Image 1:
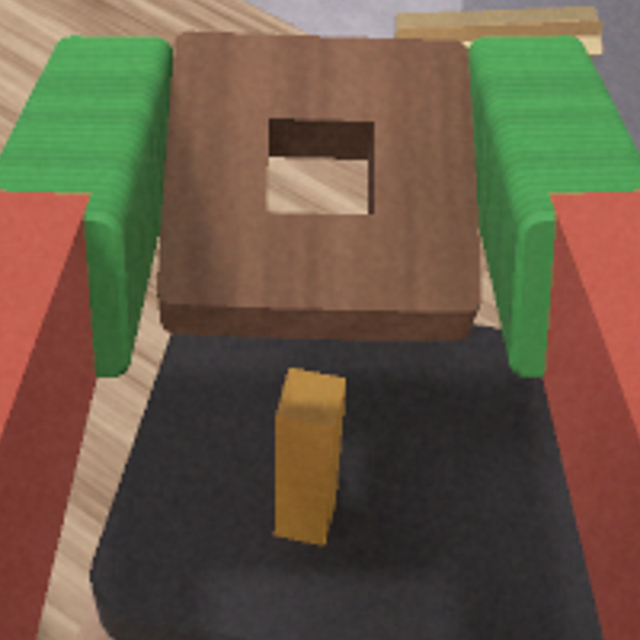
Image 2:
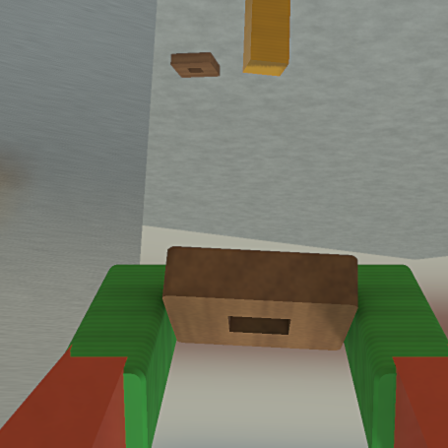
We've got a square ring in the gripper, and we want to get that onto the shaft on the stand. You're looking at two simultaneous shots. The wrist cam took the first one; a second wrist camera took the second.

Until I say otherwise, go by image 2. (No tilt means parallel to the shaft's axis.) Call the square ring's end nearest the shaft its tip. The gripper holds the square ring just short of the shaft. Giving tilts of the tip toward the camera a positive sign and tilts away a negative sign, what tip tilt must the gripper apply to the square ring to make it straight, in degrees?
+12°
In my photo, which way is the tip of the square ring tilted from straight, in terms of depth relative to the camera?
Away from the camera
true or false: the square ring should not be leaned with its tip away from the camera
true
